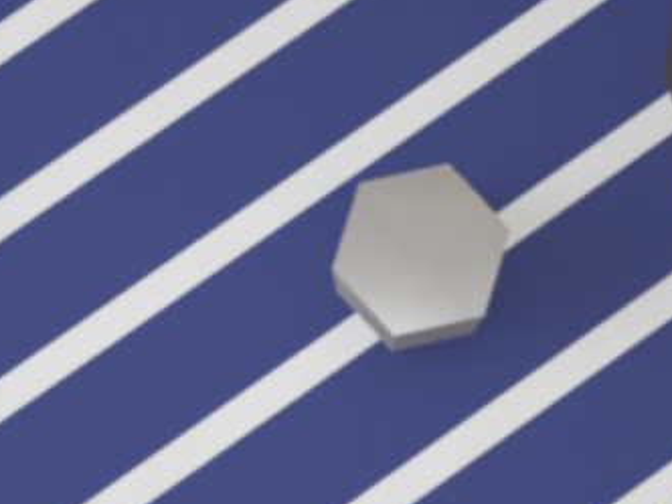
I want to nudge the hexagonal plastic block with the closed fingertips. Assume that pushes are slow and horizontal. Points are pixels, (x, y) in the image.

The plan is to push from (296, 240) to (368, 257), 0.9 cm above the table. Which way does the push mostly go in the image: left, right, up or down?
right

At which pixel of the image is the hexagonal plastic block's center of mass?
(418, 262)

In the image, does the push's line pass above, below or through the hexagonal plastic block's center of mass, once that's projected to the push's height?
Through it

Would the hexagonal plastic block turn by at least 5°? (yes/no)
no
